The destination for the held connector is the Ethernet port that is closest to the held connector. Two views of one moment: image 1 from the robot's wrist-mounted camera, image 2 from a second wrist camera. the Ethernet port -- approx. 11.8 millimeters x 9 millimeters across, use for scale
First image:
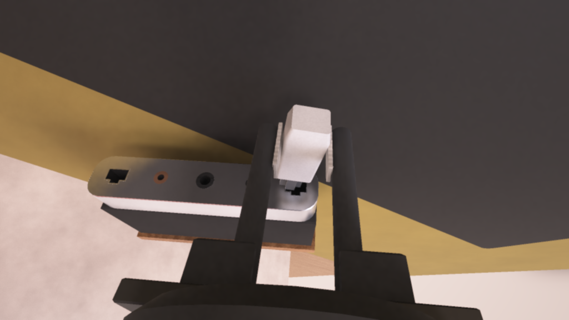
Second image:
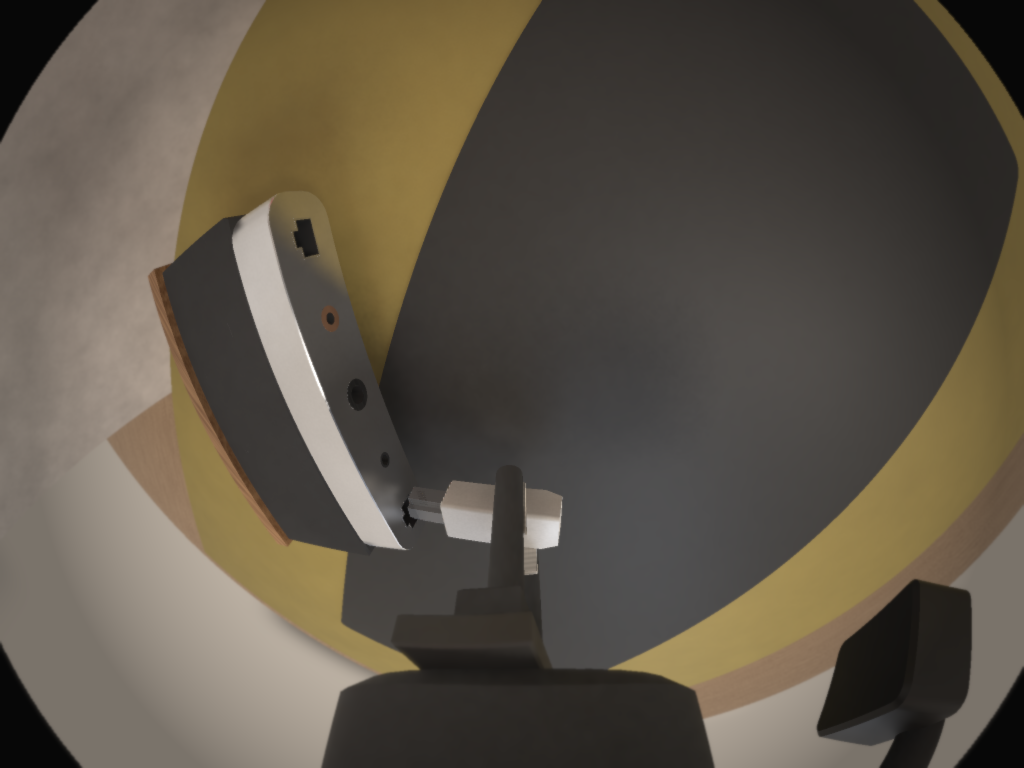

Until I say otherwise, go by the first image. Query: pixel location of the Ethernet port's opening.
(296, 186)
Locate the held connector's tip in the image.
(290, 180)
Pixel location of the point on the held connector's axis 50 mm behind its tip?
(308, 129)
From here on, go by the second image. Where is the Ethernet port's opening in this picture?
(410, 512)
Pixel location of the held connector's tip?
(413, 502)
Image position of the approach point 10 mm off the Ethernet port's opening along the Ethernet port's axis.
(432, 513)
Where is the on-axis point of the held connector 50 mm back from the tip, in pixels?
(541, 519)
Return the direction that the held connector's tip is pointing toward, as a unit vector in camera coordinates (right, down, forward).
[-0.98, -0.05, 0.17]
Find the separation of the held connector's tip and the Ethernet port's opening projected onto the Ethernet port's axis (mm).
2.2 mm
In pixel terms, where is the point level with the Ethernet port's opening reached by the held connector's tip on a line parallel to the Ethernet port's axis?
(409, 502)
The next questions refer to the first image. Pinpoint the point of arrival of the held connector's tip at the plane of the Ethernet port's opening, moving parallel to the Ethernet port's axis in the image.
(290, 182)
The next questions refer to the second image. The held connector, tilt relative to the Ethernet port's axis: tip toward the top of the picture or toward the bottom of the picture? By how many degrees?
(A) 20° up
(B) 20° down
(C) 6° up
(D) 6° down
C
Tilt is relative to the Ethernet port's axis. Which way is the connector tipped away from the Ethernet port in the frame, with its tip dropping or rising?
rising
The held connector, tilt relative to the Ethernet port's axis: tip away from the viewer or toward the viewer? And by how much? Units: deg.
toward, 6°
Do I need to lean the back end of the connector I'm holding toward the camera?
Yes.
